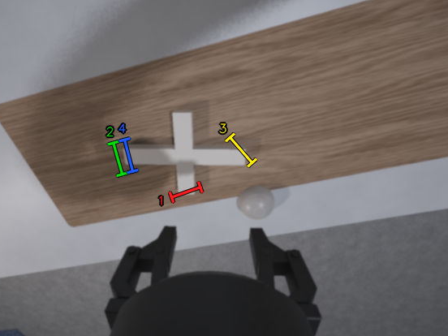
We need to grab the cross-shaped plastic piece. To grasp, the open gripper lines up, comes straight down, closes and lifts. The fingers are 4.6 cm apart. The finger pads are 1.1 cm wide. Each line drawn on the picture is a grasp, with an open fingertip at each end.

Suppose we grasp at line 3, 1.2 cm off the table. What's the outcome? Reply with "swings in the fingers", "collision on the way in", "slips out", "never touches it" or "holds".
slips out
